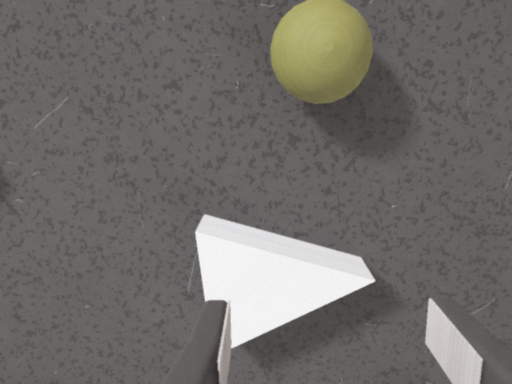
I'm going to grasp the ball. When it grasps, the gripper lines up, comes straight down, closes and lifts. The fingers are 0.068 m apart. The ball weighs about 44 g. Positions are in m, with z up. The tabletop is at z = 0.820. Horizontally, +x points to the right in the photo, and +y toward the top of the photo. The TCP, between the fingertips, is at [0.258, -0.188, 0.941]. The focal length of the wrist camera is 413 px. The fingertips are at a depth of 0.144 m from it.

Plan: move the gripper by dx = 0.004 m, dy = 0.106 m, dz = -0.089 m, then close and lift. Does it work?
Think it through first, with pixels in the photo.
Open fingertips: [249, 38] and [385, 36]
Their height above the table: 0.032 m
Way in: clear.
The fingers overlap it by 0.020 m from their tips.
Width at the pads: 0.049 m
Once gripped, the pads press on it about 10° from head-on.
Weight: about 44 g
Center of mass: [320, 52], 0.006 m horizontally from the middle of where it's gripped
The pads can hold that.
Answer: Yes
